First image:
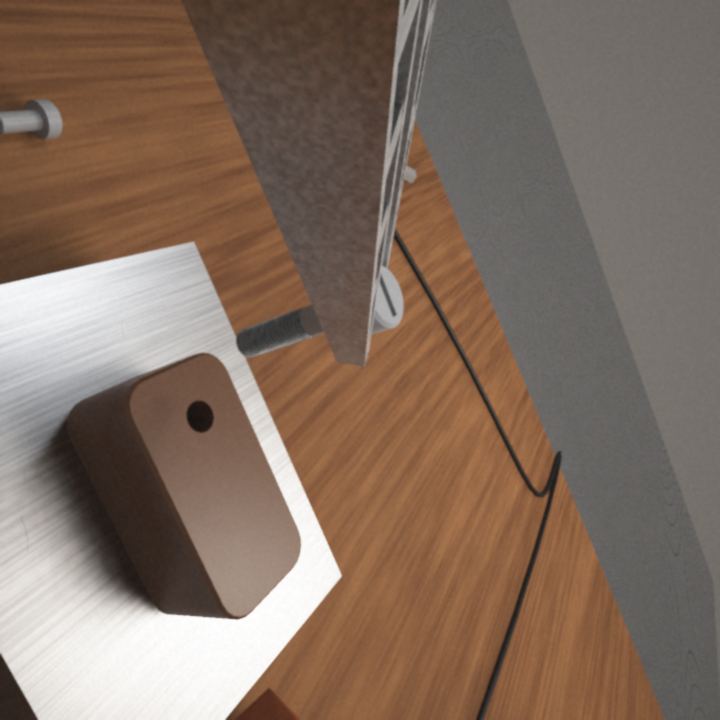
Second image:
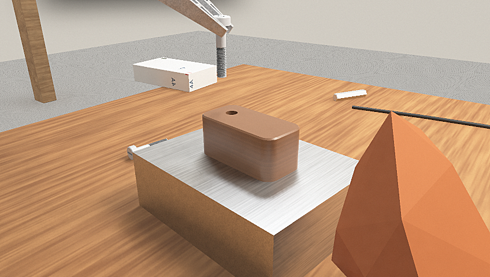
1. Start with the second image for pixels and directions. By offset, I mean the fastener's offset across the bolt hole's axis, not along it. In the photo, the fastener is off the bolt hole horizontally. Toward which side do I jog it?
The right side
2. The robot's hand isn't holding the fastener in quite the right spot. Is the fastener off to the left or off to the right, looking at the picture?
It's off to the left.
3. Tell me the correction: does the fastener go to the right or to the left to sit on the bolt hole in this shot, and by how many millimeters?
To the right, 5.4 millimeters
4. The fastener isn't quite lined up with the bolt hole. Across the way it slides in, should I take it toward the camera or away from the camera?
toward
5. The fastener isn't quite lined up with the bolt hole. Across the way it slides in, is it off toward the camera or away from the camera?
away
